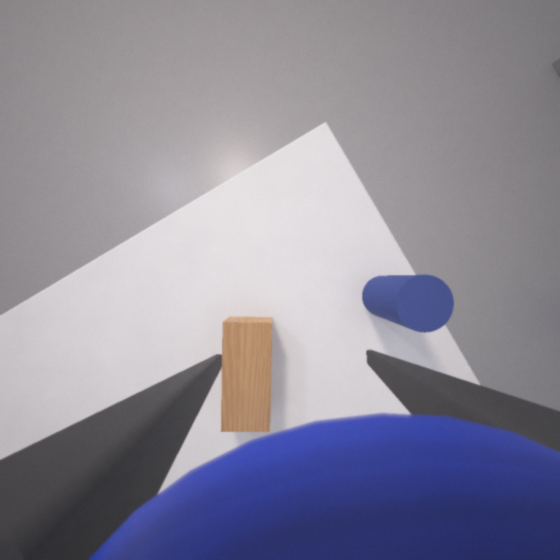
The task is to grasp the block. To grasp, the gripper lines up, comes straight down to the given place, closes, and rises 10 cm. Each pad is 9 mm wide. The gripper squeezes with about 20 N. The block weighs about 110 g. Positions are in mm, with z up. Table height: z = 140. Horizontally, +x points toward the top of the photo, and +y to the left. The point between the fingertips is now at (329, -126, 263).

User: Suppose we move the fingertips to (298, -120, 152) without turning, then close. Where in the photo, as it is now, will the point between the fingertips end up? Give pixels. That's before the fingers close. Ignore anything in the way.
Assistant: (281, 354)

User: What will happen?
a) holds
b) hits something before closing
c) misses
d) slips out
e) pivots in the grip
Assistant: b

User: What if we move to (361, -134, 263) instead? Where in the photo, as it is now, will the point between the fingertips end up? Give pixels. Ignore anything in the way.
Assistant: (306, 306)

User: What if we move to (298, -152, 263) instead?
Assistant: (336, 407)

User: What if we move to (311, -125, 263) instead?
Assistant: (293, 386)

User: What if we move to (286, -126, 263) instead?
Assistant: (294, 426)

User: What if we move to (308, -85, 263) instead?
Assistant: (228, 392)

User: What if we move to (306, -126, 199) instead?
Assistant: (289, 361)

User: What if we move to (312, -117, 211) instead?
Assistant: (279, 359)

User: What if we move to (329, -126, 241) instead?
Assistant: (292, 348)
